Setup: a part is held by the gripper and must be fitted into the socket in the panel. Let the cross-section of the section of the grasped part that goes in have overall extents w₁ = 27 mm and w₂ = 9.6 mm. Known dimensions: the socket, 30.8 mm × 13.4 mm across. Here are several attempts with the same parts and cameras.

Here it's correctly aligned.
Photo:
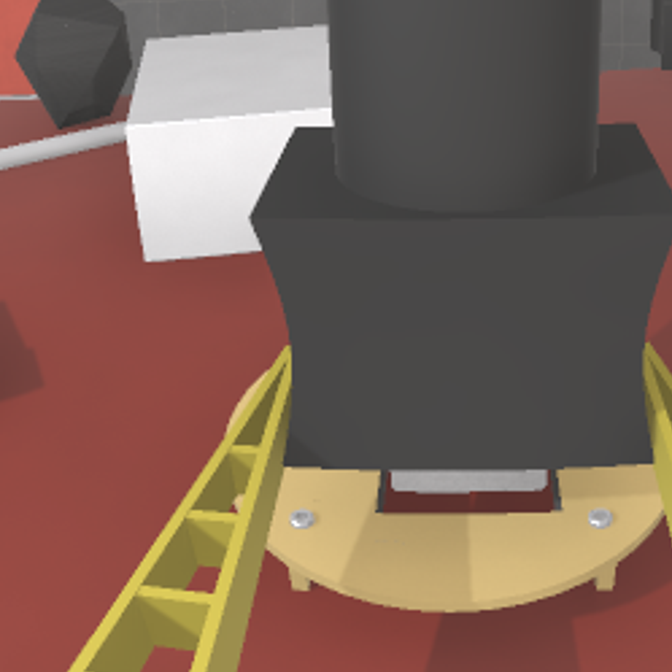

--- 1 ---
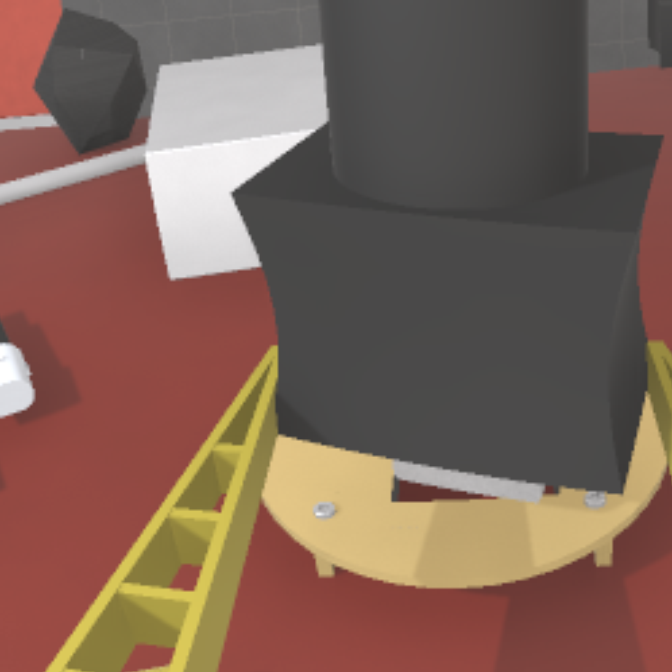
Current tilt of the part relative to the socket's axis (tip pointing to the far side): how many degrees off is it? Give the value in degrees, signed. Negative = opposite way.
-1
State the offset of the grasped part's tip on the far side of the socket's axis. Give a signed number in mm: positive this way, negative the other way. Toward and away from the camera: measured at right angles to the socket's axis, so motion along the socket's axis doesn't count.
-13.4
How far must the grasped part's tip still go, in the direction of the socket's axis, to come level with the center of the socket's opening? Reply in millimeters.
11.8 mm

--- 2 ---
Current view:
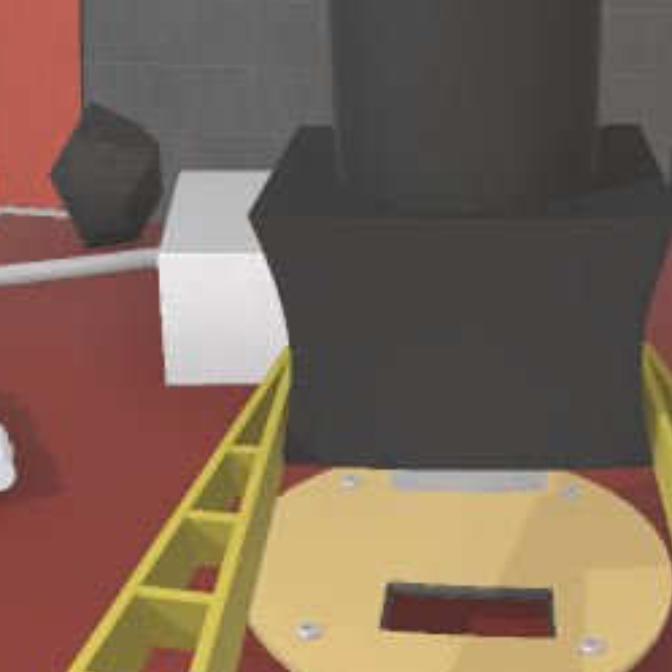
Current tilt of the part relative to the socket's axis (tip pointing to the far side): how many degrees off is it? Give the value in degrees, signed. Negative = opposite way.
10
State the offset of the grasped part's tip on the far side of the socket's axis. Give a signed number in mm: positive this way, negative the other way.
3.7
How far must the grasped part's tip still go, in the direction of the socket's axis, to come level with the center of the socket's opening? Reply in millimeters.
30.3 mm

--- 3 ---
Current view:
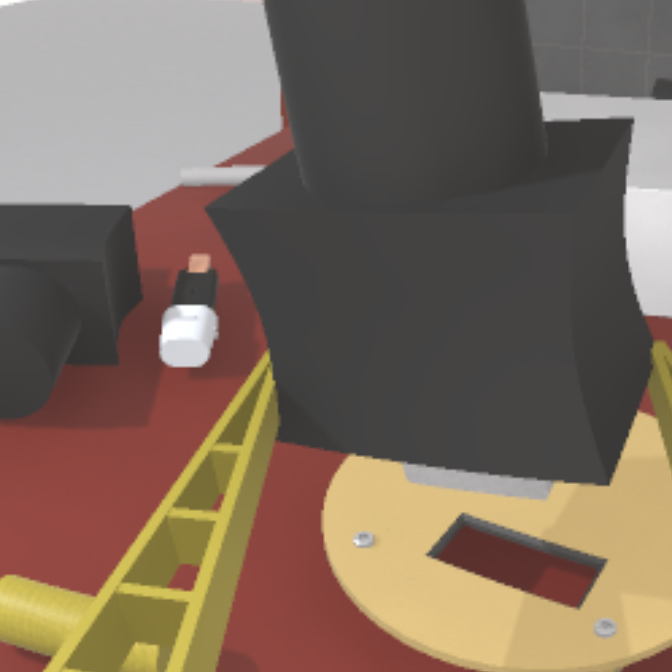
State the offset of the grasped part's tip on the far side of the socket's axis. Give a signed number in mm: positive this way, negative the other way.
-3.7
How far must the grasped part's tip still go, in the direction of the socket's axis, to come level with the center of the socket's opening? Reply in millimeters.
25.2 mm

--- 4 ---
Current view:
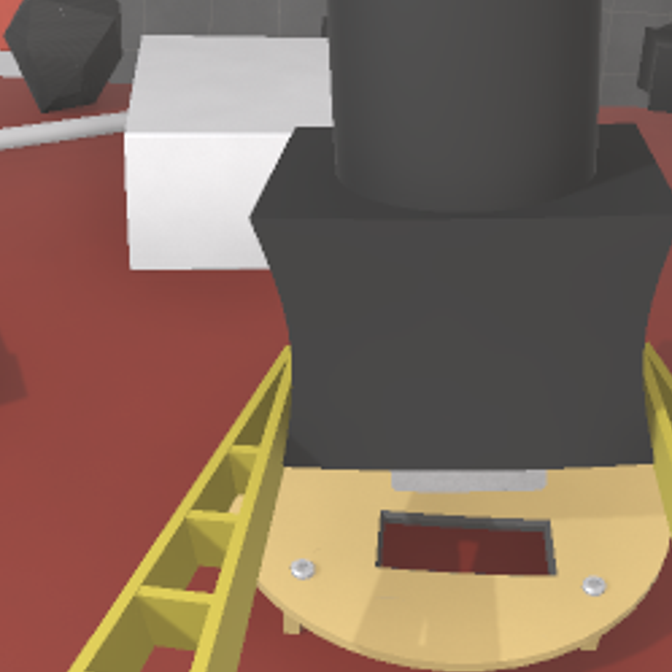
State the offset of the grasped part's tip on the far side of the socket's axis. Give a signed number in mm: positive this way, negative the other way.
4.2
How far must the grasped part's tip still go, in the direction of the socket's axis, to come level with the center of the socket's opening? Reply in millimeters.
14.2 mm

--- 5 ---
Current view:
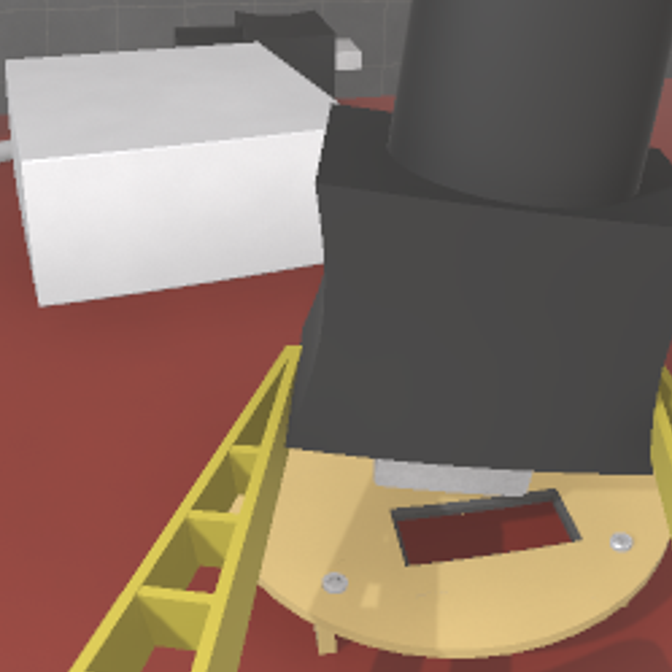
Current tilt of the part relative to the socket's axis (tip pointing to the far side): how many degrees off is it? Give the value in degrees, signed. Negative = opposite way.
-2
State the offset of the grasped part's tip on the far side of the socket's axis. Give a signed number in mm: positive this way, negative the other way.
2.3
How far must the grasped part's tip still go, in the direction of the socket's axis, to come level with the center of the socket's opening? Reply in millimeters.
9.9 mm

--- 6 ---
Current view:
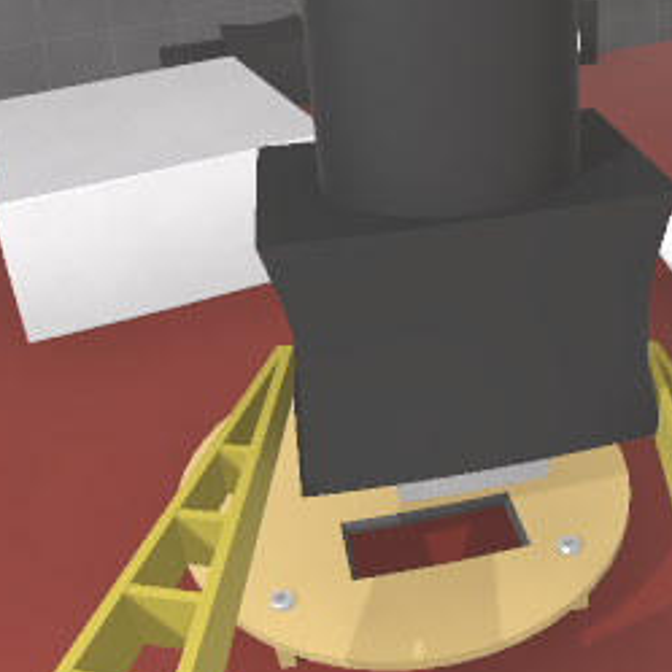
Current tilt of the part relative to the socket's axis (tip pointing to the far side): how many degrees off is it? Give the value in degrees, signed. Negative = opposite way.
0
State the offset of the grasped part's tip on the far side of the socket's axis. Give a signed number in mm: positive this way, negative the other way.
4.1
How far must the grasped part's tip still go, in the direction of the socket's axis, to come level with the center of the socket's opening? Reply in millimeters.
11.6 mm

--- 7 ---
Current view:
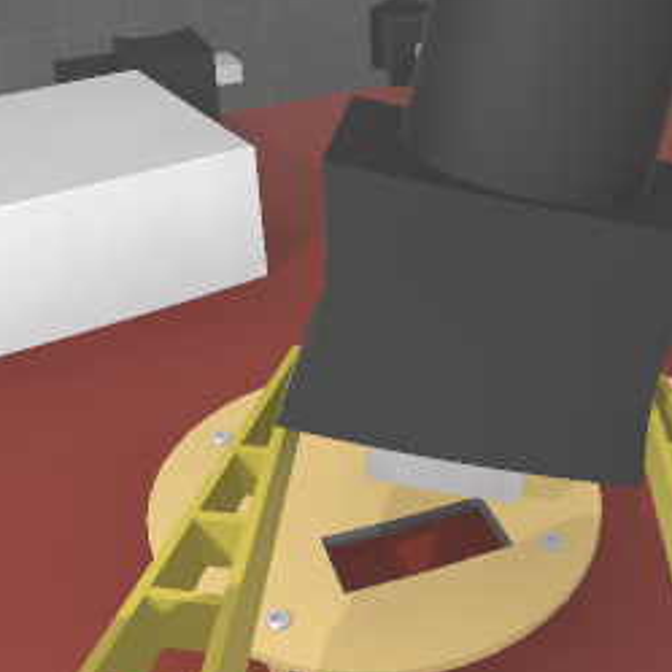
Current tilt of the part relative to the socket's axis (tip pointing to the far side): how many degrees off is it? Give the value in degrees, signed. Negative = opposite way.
-3
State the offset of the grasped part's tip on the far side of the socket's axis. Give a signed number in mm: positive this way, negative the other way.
2.5
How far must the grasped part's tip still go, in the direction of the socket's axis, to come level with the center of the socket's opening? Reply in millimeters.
15.1 mm
